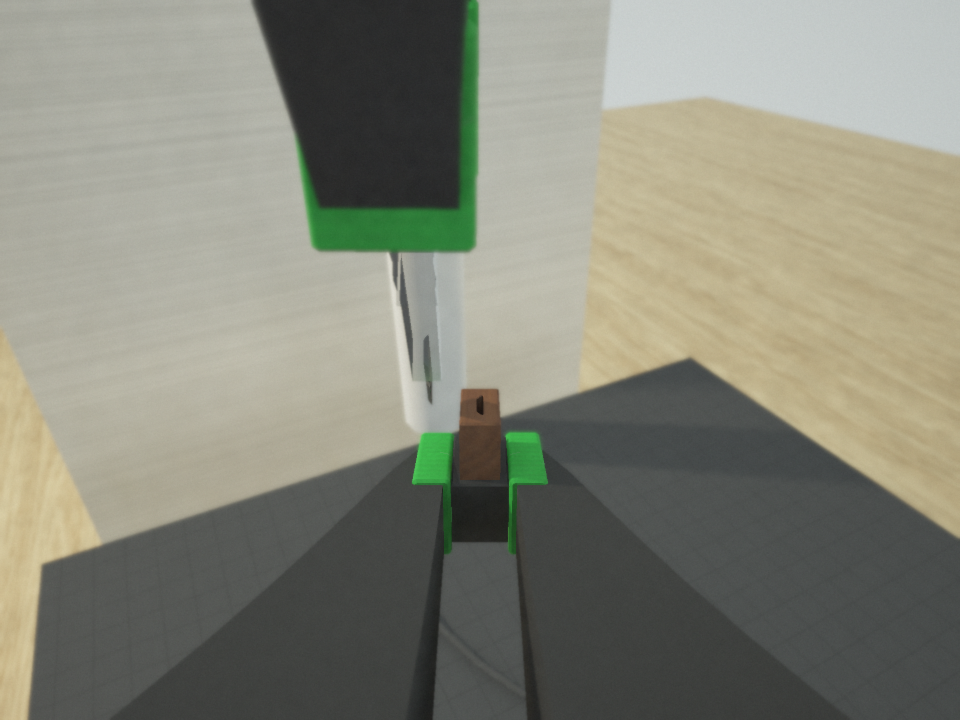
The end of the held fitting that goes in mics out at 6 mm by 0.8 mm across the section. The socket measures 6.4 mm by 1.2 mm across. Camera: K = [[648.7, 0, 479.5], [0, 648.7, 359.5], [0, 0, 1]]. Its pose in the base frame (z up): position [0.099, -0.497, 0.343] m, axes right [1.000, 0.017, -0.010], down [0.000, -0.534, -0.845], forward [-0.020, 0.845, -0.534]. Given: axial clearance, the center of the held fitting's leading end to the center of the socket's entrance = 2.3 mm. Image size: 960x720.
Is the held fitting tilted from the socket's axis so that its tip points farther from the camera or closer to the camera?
Farther
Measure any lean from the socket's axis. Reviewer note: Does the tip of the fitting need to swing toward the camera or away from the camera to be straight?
The tip needs to swing 33.2° toward the camera.
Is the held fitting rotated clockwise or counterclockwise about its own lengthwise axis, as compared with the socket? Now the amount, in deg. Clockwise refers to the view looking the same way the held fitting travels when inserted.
Counterclockwise, 2.3°
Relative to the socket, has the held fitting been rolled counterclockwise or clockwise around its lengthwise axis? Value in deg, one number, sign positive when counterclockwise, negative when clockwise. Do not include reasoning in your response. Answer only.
2.3
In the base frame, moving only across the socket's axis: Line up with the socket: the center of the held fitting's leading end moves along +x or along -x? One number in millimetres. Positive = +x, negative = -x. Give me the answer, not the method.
8.5
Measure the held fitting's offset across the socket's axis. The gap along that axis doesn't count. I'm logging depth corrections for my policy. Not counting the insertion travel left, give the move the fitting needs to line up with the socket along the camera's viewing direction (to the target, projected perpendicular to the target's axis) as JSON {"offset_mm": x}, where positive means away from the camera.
{"offset_mm": -1.1}
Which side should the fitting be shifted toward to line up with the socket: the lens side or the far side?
the lens side
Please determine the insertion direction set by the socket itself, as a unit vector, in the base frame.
[-0.01, -0.10, -0.99]
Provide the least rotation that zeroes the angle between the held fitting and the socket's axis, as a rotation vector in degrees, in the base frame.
[-33, -2, 0]
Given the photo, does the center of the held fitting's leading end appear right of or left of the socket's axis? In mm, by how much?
Left, 8.4 mm
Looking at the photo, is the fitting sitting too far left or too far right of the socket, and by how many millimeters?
Too far left, 8.4 mm
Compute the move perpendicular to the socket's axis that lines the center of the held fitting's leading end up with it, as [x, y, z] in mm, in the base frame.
[8.5, -0.6, 0.0]
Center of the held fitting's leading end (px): (430, 390)
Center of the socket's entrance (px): (479, 404)
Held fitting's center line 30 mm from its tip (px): (418, 284)
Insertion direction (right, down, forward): [0.00, 0.89, 0.45]
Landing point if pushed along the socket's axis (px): (430, 402)
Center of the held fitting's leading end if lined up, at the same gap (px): (479, 392)
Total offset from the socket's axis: 8.5 mm
